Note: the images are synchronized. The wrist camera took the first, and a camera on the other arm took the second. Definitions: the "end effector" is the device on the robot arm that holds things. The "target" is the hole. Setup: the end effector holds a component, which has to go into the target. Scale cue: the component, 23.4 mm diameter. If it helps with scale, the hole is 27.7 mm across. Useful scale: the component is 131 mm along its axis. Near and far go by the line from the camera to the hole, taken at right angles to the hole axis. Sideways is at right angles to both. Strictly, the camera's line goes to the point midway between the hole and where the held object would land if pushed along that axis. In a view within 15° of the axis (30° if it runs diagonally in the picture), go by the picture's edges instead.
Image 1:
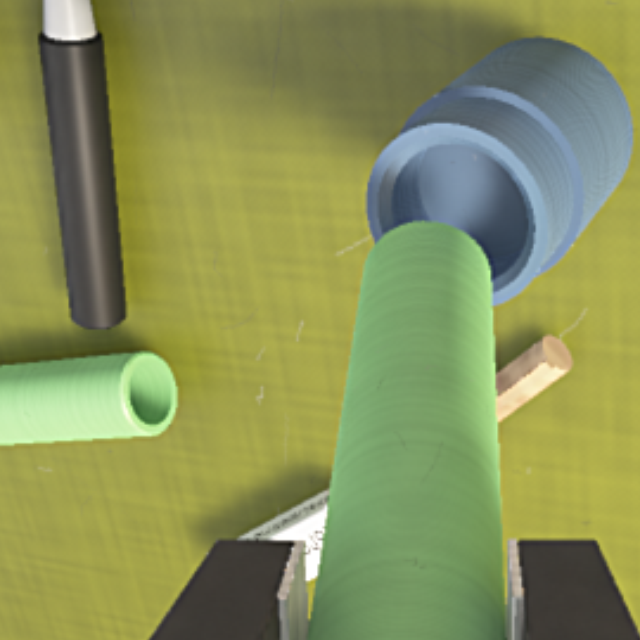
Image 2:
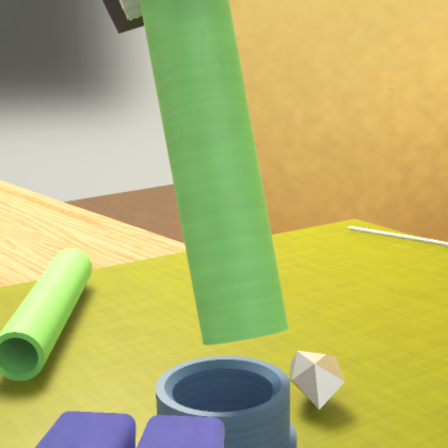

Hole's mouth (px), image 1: (454,219)
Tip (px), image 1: (426,280)
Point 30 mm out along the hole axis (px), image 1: (389,285)
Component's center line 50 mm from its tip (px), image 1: (418,430)
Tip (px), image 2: (245,336)
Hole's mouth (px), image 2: (222,383)
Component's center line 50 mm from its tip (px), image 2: (212,153)
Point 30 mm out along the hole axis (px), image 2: (220,278)
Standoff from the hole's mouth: 12.5 mm
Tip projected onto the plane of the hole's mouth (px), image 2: (246,378)
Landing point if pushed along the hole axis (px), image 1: (452,254)
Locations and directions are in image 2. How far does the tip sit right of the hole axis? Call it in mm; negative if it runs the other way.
6.5
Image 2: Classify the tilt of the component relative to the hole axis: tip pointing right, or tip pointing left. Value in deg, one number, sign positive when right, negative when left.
9
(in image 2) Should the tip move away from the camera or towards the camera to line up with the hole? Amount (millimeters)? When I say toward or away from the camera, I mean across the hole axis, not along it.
Towards, 2.8 mm
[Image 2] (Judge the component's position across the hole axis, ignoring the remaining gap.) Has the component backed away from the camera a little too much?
Yes
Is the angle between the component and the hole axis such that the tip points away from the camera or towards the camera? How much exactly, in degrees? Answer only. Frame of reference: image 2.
Towards, 19°
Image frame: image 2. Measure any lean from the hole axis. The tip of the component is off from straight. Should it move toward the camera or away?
away
